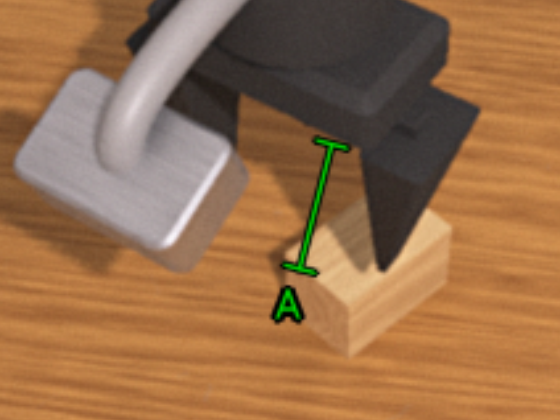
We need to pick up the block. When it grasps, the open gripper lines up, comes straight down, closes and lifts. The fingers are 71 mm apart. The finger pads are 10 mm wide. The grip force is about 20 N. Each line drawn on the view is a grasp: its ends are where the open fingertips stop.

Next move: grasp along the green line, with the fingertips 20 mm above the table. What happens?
A finger hits the block on the way in.
